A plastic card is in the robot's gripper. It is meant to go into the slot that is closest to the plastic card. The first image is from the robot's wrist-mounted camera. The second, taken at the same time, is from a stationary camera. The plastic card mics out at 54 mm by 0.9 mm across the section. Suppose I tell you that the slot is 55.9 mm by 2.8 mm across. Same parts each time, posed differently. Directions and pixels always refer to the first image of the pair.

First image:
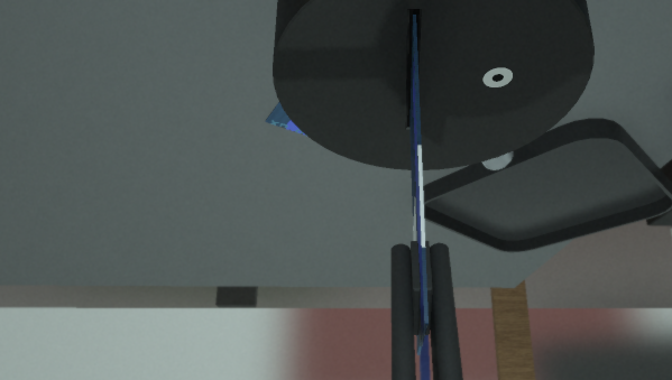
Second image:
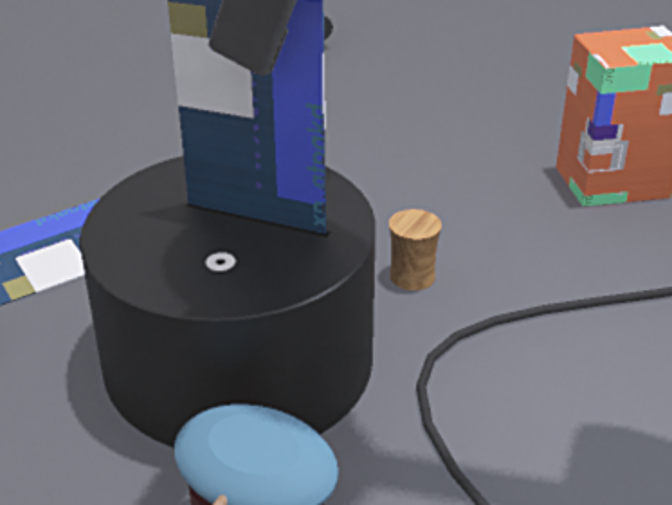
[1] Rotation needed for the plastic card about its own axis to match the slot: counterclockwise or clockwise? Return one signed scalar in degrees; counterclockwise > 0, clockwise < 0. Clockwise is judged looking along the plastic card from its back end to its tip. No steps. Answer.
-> 0.0
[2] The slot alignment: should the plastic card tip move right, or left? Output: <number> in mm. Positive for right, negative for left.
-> 0.0
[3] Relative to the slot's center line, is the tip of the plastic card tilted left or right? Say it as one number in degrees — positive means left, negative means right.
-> 0.0
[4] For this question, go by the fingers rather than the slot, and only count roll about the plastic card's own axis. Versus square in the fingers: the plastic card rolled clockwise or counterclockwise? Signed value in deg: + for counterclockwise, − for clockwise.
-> 0.0
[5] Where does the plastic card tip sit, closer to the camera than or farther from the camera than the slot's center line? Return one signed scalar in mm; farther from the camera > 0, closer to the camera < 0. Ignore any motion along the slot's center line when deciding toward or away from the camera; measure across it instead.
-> 0.0
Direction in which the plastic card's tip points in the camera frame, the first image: [-0.02, -0.95, 0.31]

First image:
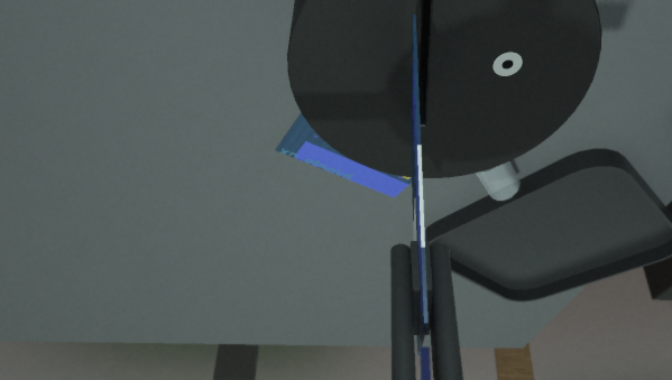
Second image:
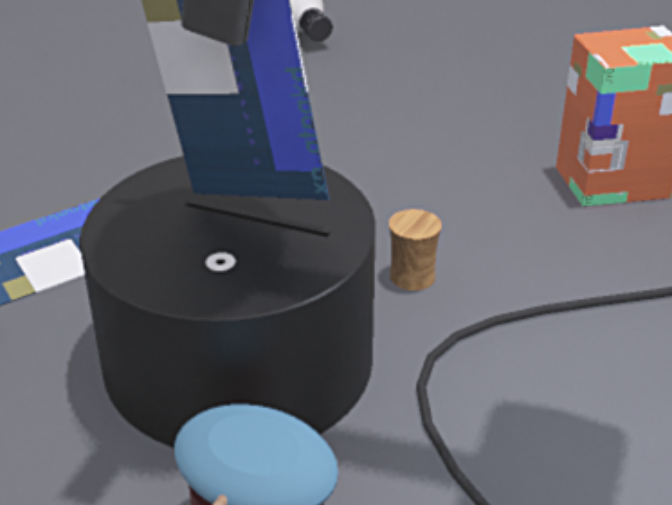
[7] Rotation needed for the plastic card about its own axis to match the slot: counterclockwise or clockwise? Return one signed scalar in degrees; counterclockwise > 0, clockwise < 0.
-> -0.2
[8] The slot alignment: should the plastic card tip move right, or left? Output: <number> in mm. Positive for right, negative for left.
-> 4.0
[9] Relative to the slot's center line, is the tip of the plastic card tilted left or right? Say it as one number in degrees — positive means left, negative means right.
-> -0.4
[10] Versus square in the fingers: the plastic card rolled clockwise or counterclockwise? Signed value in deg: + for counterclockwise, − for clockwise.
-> 0.2
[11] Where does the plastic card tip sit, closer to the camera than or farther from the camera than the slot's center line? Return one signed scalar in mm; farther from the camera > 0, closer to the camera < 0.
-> -0.4
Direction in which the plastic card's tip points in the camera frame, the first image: [-0.02, -0.95, 0.31]

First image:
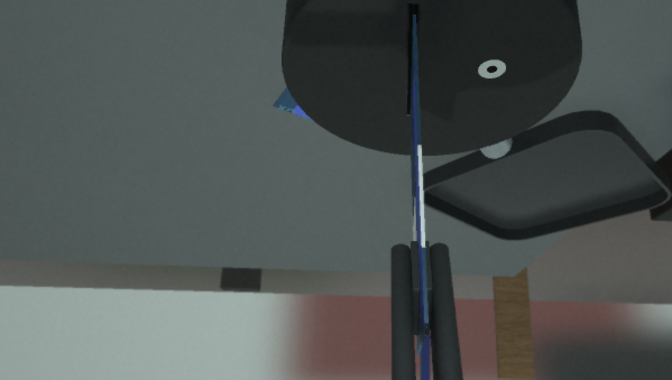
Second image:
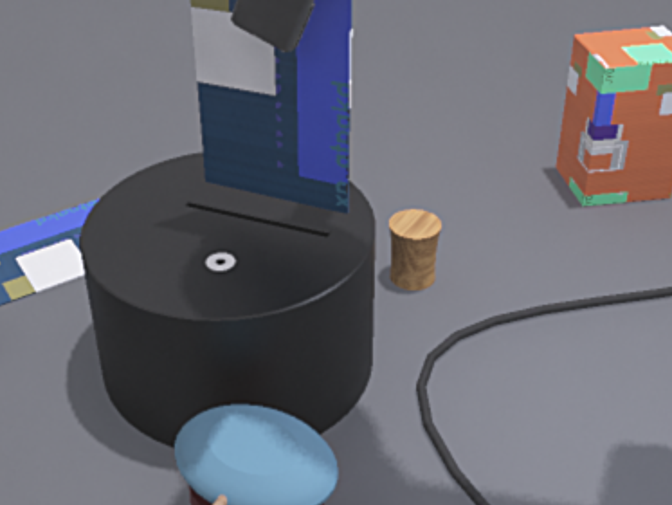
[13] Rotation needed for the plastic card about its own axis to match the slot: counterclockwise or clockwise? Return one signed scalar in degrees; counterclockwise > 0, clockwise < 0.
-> 0.0
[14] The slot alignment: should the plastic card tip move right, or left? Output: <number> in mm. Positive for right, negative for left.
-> -0.2
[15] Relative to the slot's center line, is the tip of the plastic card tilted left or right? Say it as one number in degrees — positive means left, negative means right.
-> 1.6
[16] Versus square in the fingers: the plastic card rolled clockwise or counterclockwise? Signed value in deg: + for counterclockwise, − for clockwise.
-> 0.0
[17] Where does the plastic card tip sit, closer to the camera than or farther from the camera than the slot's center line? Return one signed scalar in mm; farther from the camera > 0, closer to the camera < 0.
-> -8.1
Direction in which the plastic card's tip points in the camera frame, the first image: [-0.02, -0.95, 0.31]
